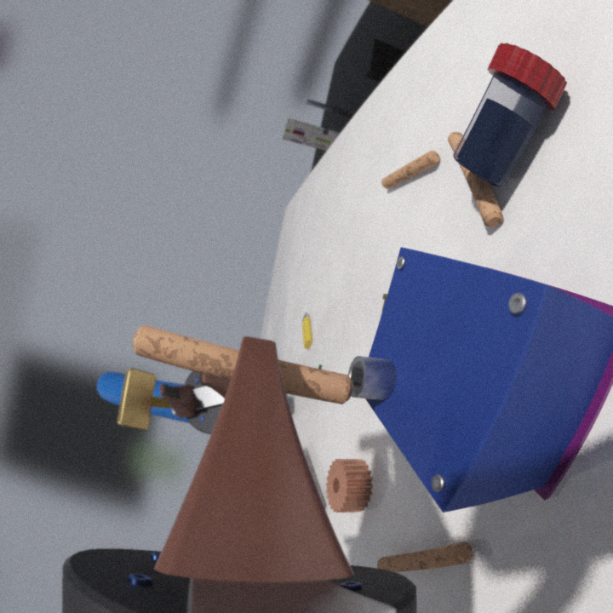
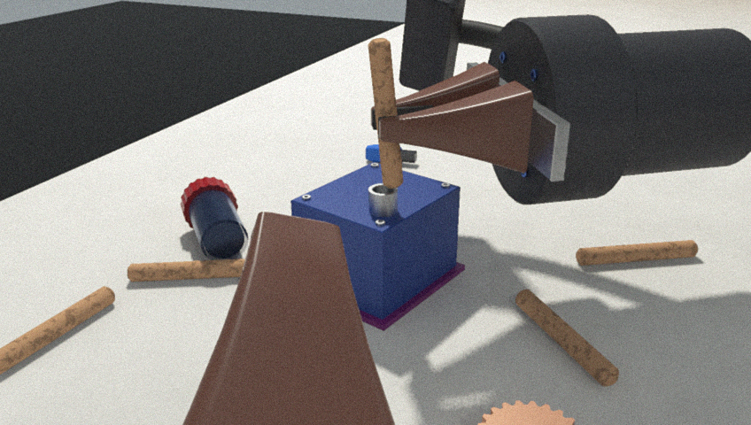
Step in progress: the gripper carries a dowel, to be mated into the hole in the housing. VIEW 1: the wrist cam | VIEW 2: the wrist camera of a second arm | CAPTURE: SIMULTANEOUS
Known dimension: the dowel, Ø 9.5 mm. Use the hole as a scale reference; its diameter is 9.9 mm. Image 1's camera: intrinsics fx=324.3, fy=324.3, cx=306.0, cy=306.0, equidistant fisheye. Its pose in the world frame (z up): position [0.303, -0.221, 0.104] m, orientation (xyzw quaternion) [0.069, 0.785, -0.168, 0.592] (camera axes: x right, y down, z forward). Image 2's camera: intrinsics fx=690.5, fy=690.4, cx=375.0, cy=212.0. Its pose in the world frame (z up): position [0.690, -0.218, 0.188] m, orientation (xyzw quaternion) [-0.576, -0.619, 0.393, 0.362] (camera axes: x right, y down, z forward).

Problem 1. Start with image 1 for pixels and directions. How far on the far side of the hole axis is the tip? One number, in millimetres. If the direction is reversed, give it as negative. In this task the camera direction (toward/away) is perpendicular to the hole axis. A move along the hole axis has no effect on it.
-0.8
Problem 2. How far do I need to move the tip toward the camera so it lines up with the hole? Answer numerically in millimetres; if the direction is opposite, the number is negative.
-0.8
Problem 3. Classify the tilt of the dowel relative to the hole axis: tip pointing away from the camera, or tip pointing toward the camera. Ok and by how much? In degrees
5° toward
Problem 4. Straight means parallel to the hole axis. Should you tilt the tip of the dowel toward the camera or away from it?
away
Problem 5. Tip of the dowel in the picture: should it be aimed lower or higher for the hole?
higher
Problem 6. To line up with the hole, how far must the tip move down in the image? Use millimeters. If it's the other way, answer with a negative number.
-4.6
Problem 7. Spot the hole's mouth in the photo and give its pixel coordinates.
[356, 376]
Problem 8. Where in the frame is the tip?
[349, 390]
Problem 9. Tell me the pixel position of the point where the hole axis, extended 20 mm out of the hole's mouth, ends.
[295, 368]
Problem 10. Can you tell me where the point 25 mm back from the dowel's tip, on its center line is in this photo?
[271, 374]
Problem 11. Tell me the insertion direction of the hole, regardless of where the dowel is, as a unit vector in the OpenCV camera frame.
[0.95, 0.18, 0.24]
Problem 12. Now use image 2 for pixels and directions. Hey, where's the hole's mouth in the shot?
[383, 189]
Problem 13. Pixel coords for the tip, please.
[393, 185]
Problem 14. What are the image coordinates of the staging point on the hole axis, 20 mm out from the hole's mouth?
[383, 148]
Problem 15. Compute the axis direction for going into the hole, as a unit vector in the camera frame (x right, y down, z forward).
[0.00, 0.90, 0.43]
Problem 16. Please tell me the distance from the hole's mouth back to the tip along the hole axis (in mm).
2.1
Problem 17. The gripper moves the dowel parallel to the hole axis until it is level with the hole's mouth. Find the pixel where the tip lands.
[393, 189]
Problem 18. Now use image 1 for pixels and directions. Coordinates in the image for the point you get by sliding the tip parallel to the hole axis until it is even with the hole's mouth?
[355, 391]
